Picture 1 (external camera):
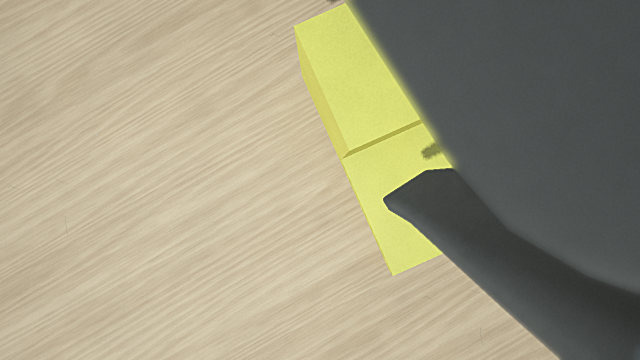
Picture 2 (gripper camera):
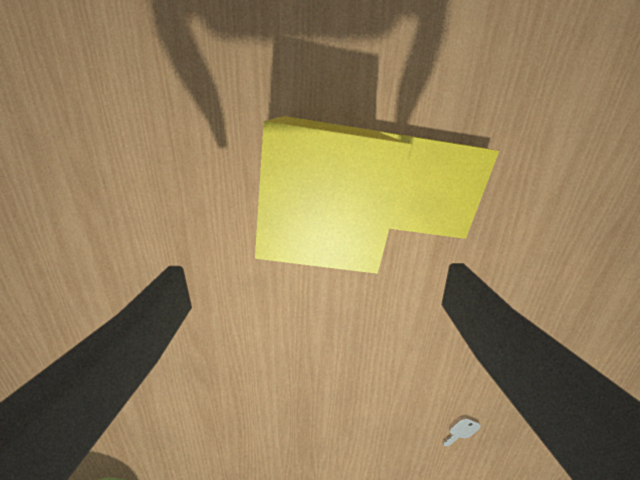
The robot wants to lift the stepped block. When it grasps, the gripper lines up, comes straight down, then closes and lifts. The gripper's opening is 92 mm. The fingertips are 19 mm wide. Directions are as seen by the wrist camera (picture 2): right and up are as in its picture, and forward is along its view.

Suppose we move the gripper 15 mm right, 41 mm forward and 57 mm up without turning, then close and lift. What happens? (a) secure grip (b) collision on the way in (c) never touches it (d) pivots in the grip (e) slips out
a

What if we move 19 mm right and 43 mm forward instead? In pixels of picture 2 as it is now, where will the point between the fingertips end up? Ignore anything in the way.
(354, 273)

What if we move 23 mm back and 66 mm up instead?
(316, 66)

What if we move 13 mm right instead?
(354, 287)

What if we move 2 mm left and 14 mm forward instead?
(311, 281)

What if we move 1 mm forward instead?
(317, 286)

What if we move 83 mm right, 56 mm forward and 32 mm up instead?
(469, 211)

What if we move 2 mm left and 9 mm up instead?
(310, 261)

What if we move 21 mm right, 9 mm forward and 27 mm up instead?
(370, 214)
